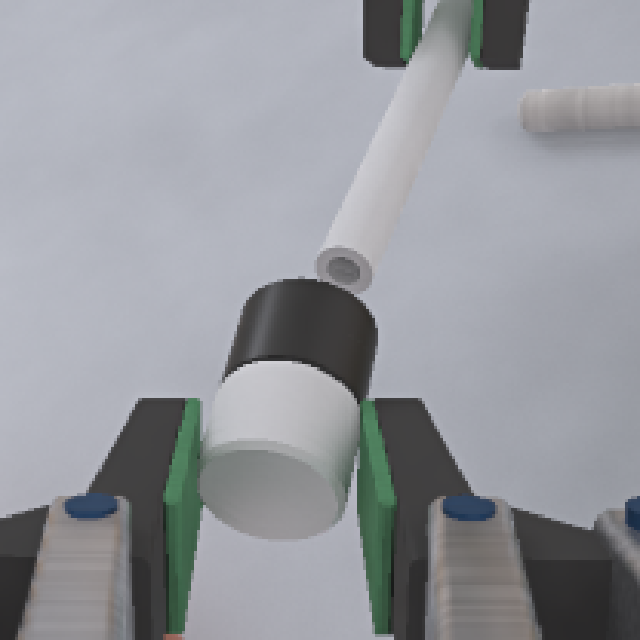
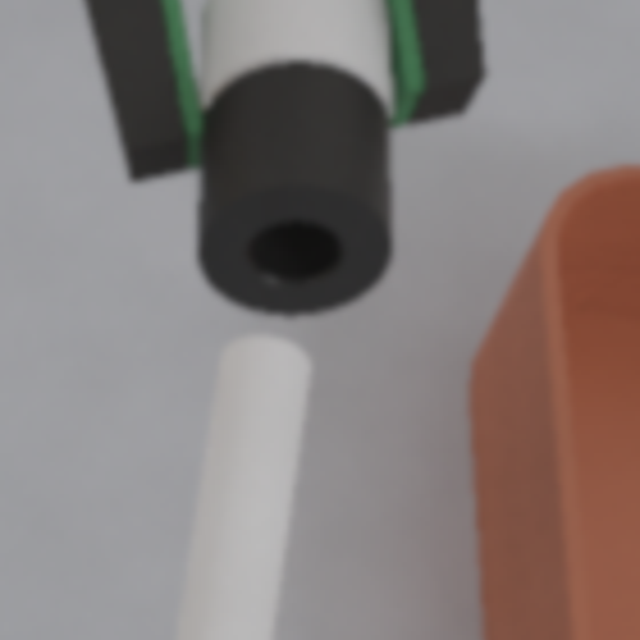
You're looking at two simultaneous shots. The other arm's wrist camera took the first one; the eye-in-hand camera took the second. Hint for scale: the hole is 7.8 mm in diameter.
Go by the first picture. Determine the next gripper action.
Tilt the held pipe's back end 7° to the left, pivoting on its leading end. Move the held pipe 0.0024 m to the left and 0.0006 m away from the viewer. Then slide it straight in.
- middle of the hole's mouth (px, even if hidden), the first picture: (309, 331)
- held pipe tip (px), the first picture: (344, 271)
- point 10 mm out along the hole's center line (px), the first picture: (323, 276)
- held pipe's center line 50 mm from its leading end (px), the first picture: (437, 62)
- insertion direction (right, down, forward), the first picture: [-0.20, 0.74, -0.64]
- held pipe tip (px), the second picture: (265, 363)
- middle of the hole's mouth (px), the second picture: (294, 254)
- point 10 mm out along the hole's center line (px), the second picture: (294, 352)
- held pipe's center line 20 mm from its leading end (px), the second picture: (233, 574)
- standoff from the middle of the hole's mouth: 0.0112 m
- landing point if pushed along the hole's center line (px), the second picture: (266, 253)
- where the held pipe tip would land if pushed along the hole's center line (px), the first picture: (329, 332)
